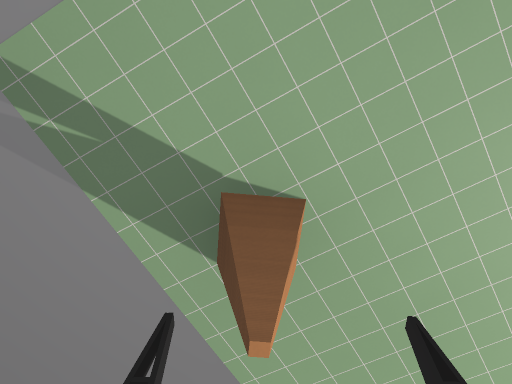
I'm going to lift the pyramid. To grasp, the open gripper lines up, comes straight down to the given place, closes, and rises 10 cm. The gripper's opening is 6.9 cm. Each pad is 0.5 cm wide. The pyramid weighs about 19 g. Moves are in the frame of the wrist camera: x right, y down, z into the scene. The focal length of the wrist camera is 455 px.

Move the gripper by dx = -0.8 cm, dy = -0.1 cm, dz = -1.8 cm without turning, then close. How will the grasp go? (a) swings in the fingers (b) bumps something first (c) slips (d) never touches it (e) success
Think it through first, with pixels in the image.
Open fingertips: (129, 332) and (397, 336)
Their height above the table: 5.4 cm
Way in: clear.
The fingers overlap it by 0.3 cm from their tips.
Width at the pads: 0.6 cm
Once gripped, the pads press on it about 10° from head-on.
Weight: about 19 g
Center of mass: (259, 259), 0.2 cm horizontally from the middle of where it's gripped
The pads can hold that.
Answer: e
